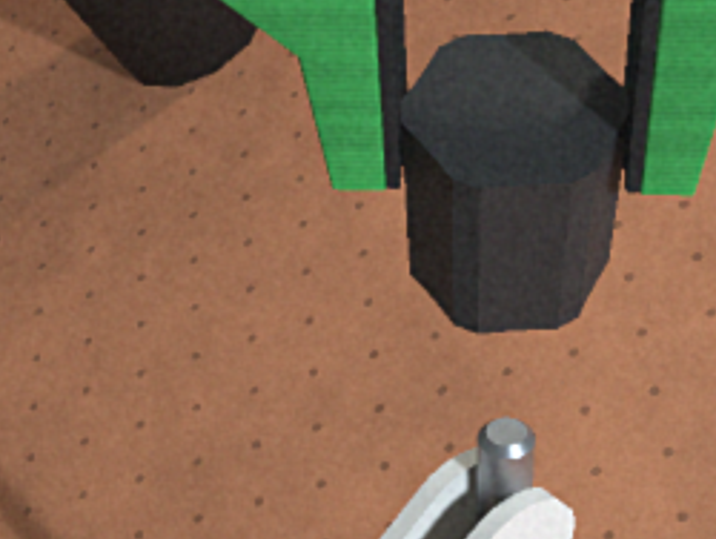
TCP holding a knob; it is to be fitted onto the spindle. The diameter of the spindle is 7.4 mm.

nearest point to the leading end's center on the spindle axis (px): (511, 235)
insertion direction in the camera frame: [0.01, 0.67, 0.74]
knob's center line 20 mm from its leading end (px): (514, 120)
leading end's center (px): (508, 259)
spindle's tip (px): (506, 431)
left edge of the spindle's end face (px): (486, 431)
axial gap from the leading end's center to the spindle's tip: 30.2 mm
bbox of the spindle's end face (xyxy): [486, 417, 526, 446]
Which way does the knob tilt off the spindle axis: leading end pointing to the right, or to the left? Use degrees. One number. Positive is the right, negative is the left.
-1
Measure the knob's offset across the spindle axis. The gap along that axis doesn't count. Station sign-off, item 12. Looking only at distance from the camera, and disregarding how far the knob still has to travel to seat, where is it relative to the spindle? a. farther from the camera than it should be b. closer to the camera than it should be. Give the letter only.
b
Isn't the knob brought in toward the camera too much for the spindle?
Yes
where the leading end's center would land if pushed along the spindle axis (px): (503, 455)
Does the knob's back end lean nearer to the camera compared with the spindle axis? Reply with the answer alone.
yes
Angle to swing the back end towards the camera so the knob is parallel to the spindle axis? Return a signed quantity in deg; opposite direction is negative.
-12
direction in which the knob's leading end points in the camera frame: [0.00, 0.49, 0.87]
